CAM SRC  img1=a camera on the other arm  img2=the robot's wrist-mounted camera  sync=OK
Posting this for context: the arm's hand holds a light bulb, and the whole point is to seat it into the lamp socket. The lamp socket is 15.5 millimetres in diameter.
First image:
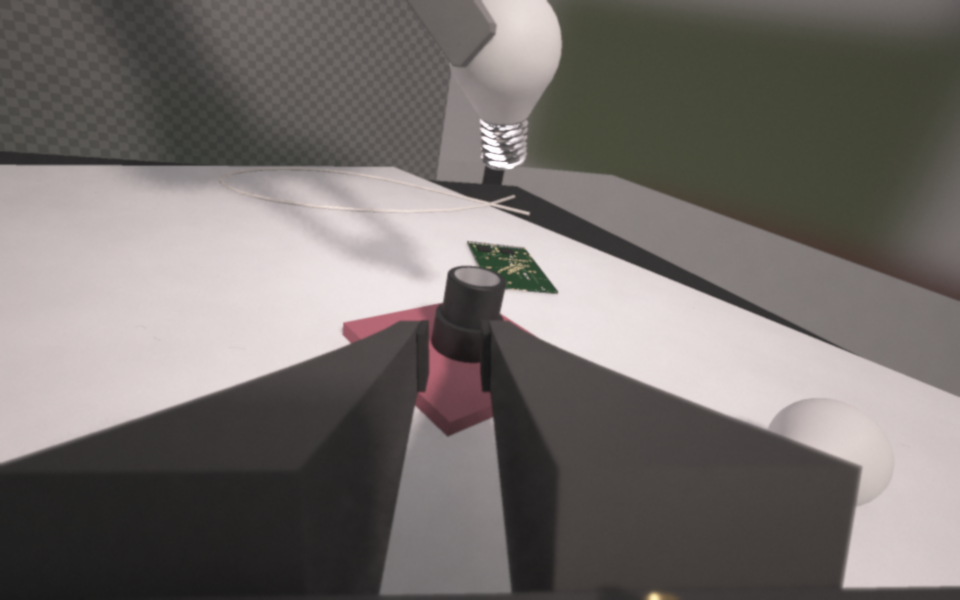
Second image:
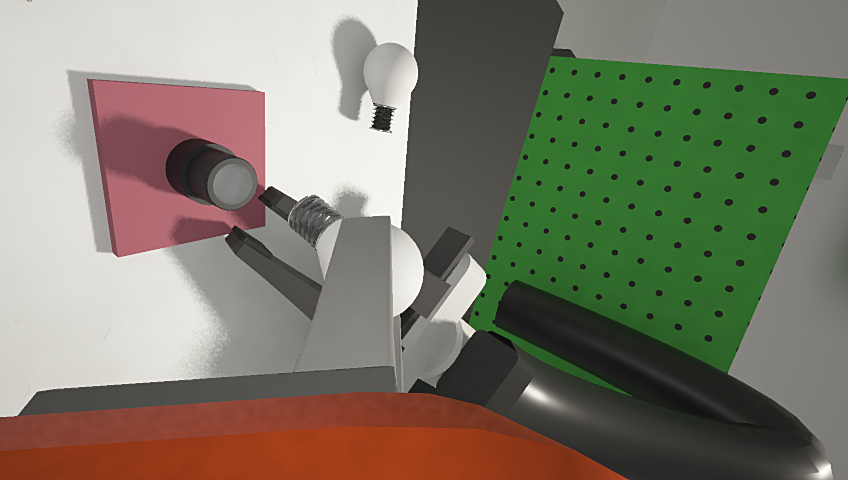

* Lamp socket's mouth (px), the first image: x=477, y=276
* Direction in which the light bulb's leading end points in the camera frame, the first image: [0.03, 0.75, 0.67]
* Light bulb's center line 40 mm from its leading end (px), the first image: x=504, y=12
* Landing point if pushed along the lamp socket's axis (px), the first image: x=481, y=277
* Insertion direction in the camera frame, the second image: [-0.79, -0.31, 0.53]
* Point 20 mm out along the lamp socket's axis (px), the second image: x=265, y=198
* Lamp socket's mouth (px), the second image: x=233, y=184
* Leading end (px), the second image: x=304, y=211
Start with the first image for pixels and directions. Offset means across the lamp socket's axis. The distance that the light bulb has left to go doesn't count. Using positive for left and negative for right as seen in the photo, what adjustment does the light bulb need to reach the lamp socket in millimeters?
+1 mm
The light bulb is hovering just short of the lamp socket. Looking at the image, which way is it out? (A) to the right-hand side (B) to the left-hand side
A
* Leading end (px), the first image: x=504, y=160
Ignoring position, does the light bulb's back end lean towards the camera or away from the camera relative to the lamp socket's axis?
Towards
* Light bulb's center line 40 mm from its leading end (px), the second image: x=394, y=288
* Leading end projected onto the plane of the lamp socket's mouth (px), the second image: x=236, y=182
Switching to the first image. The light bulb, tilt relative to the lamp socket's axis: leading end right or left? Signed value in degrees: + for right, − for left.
10.1
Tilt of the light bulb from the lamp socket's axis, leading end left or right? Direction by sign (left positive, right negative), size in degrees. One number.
-10.1
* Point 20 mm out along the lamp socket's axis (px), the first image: x=487, y=219
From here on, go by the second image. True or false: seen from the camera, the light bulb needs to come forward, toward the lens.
True
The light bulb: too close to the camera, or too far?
Too far
